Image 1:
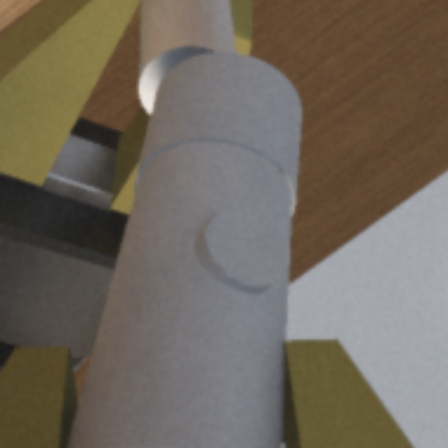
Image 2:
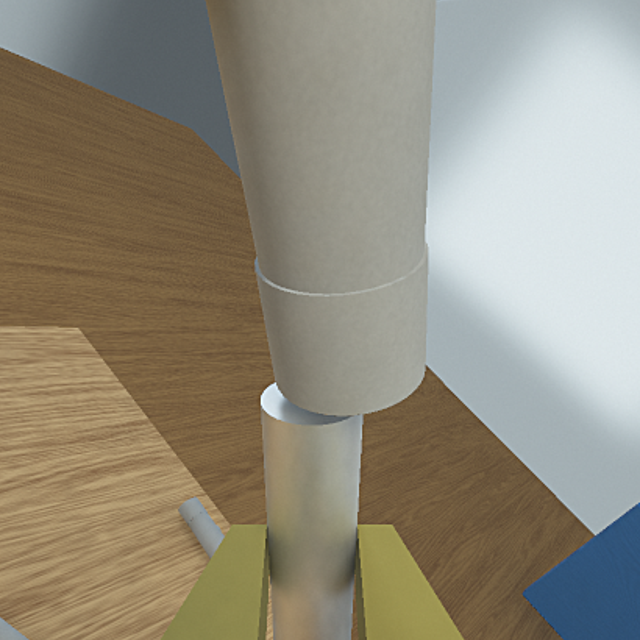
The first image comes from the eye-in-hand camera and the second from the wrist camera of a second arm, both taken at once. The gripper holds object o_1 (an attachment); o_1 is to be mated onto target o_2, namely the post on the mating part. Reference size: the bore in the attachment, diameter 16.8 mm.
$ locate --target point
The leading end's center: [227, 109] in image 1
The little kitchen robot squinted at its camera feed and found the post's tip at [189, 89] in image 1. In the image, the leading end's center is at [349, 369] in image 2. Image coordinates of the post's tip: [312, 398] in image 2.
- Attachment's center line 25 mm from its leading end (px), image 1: [208, 234]
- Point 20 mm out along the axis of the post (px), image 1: [193, 173]
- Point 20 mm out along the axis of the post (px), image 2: [312, 266]
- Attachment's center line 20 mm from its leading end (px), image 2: [339, 240]
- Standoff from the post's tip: 4.1 mm
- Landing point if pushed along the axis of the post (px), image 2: [348, 393]
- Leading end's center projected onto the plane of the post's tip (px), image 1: [226, 93]

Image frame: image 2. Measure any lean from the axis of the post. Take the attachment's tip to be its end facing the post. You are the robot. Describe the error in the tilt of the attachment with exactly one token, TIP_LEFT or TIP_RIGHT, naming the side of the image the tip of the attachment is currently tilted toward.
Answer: TIP_RIGHT

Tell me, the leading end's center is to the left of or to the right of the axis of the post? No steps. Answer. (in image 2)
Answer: Right

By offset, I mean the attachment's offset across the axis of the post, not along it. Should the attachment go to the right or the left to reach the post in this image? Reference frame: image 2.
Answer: The left

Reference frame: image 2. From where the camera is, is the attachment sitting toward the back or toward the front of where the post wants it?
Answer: back

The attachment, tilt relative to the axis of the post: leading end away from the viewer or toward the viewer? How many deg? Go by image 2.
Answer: 9.0 degrees away

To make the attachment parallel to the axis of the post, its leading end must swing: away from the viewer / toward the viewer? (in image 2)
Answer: Toward
